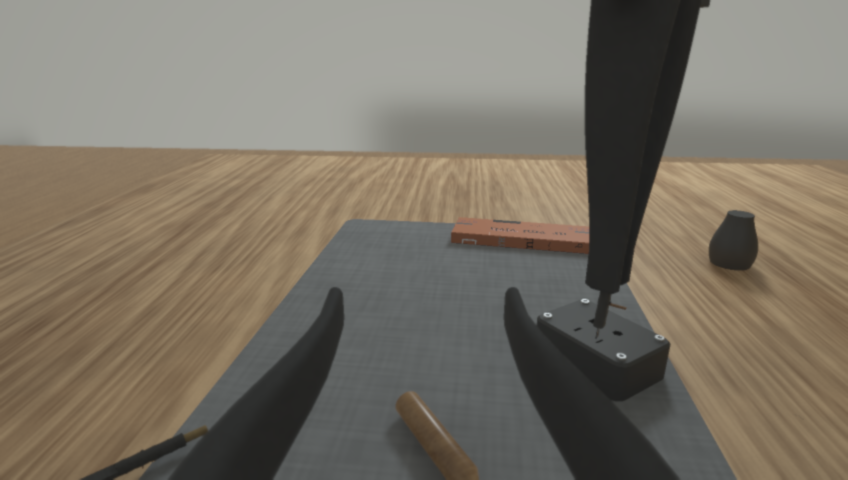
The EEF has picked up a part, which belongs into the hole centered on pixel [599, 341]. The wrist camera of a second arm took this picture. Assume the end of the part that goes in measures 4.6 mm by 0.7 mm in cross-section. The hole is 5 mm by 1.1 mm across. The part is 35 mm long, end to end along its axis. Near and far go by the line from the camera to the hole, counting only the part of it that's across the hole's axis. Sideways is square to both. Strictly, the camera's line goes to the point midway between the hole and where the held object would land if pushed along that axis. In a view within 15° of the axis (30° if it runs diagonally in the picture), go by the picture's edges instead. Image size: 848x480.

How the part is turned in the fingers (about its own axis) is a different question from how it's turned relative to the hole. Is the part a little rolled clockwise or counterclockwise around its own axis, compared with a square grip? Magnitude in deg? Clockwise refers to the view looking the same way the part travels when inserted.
Can't tell exactly from this view: somewhere between 22° clockwise and 22° counterclockwise. I'd look again from closer, or from another side.

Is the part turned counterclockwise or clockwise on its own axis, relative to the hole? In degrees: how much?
Hard to tell from this view: probably between 7° counterclockwise and 52° counterclockwise. I'd look again from closer, or from another side.

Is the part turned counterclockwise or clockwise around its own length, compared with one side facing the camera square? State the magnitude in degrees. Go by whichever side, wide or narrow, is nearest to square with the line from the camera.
Hard to tell from this view: somewhere between 26° clockwise and 18° counterclockwise. A closer look or another angle would help.

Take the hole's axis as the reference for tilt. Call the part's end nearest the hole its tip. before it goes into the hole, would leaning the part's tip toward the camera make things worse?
yes

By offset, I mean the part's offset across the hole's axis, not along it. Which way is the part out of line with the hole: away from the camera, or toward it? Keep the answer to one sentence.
It is out of line toward the camera.

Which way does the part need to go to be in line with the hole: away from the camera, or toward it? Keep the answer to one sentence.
It needs to go away from the camera.

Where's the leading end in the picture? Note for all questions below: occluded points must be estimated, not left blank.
(596, 337)

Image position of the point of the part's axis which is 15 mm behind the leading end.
(602, 308)

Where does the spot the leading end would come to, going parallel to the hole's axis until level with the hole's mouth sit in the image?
(594, 353)

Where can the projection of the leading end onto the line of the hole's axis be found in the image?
(601, 325)
